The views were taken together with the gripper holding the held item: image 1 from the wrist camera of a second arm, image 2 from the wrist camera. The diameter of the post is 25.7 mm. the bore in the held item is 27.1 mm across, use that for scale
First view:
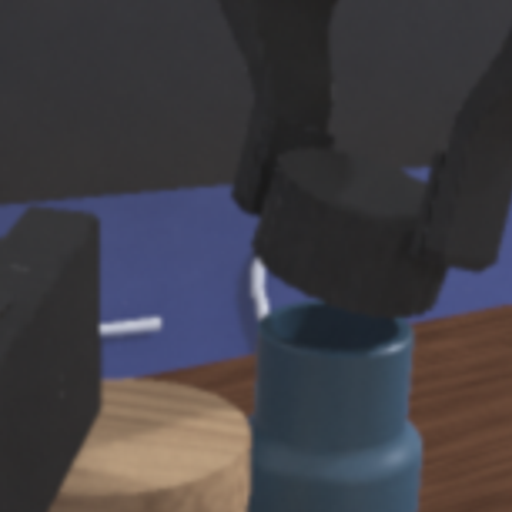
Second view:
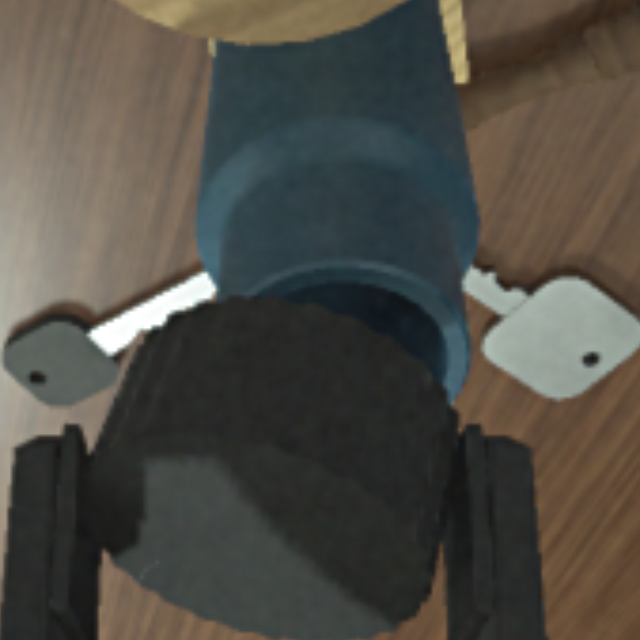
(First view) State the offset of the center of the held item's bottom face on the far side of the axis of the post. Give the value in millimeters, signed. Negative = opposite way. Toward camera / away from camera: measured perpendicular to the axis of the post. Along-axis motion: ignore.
-6.5

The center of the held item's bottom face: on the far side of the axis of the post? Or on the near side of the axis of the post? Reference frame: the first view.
near side

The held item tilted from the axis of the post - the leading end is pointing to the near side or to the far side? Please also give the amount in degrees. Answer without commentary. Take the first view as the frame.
far side, 3.8°

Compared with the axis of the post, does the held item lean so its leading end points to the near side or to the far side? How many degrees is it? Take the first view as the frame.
far side, 3.8°

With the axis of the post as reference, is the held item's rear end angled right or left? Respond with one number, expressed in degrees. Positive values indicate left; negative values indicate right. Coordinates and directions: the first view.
-14.8

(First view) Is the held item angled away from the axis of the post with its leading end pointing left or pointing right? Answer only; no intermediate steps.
left

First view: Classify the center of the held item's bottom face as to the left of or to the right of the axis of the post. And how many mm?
right, 0.8 mm

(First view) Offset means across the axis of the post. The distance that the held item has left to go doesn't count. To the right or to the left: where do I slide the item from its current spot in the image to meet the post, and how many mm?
To the left, 0.8 mm
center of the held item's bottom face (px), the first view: (344, 270)
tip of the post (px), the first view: (336, 325)
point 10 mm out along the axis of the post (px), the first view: (339, 268)
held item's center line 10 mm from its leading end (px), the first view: (364, 214)
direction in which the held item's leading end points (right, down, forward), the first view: [-0.34, 0.90, 0.28]
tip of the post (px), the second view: (342, 364)
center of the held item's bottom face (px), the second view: (294, 416)
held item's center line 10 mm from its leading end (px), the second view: (265, 507)
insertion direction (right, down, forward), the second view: [0.02, -0.76, 0.65]
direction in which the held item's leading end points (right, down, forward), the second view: [0.26, -0.80, 0.54]
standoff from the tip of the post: 11.7 mm
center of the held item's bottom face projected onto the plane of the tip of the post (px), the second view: (294, 329)
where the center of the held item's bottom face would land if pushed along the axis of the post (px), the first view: (340, 340)
